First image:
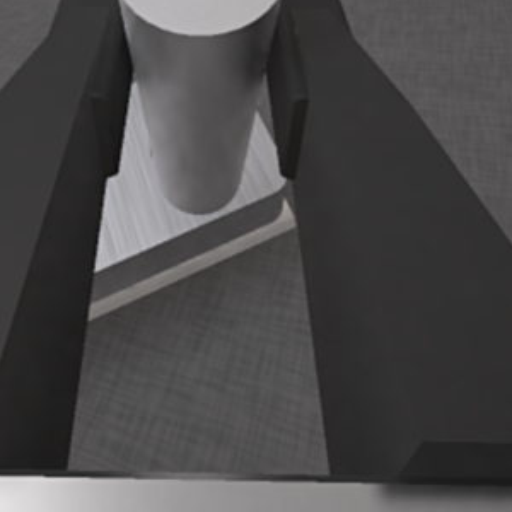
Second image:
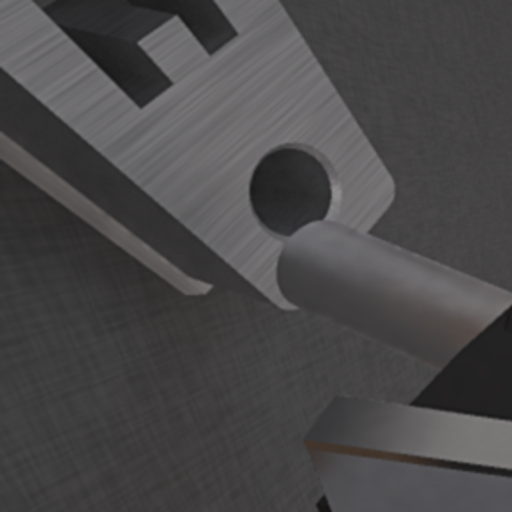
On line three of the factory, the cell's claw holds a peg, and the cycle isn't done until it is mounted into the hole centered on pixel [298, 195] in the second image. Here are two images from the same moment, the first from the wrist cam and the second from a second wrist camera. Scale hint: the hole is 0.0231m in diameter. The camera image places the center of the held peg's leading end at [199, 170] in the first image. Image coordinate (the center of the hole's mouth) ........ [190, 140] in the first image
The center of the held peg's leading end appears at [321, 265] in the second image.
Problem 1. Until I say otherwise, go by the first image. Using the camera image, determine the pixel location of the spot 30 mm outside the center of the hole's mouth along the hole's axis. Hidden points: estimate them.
[179, 96]
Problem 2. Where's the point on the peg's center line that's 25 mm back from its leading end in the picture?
[199, 135]
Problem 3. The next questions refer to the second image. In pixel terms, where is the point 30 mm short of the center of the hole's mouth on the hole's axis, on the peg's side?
[393, 221]
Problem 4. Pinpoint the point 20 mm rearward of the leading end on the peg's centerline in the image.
[390, 295]
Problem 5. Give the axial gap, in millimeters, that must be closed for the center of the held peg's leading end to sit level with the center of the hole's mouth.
24.3 mm
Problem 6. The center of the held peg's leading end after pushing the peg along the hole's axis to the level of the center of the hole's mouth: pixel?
[241, 240]
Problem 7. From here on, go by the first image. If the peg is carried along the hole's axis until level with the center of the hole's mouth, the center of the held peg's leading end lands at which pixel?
[206, 199]
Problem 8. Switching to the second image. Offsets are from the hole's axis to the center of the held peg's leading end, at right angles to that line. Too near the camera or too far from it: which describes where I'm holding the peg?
Too near the camera.
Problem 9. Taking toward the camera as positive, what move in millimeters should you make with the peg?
-11.4 mm
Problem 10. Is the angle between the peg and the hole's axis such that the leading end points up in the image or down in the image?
Up
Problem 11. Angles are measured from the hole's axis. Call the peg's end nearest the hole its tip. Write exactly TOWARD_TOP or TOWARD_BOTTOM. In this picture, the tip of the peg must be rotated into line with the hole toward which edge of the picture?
TOWARD_BOTTOM
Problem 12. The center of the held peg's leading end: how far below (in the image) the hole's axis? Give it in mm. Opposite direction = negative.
15.3
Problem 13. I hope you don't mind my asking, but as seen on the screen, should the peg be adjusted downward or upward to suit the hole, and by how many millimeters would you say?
Upward, 15.3 mm
